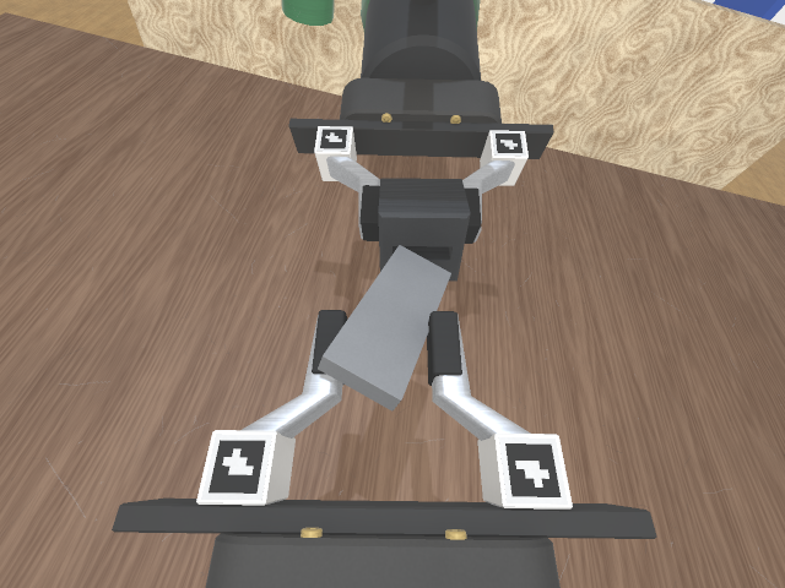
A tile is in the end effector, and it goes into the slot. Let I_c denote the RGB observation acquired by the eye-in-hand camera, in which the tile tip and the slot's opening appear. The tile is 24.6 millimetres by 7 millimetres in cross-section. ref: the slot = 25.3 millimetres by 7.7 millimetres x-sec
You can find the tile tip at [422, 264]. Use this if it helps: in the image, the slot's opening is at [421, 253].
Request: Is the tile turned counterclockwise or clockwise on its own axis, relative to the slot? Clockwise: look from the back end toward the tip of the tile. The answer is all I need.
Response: clockwise
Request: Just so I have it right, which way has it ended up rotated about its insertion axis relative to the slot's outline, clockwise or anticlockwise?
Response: Clockwise
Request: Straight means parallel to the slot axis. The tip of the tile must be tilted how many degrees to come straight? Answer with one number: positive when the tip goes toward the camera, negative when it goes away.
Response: +12°
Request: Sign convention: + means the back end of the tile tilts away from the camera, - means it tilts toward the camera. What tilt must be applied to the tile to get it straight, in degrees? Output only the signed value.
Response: +12
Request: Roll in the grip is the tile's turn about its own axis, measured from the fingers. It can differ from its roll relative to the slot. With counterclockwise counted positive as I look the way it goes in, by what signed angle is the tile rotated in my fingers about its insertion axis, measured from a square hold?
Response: -22°
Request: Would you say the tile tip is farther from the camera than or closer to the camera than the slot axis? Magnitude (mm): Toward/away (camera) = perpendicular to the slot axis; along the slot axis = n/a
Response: farther, 2.2 mm
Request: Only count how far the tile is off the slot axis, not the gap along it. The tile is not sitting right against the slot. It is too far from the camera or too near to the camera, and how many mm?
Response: Too far from the camera, by 2.2 mm.
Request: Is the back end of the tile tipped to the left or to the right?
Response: left
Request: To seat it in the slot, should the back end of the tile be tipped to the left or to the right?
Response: right
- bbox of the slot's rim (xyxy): [392, 246, 452, 260]
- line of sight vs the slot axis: 41 deg
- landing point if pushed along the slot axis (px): [421, 257]
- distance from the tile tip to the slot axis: 2.2 mm
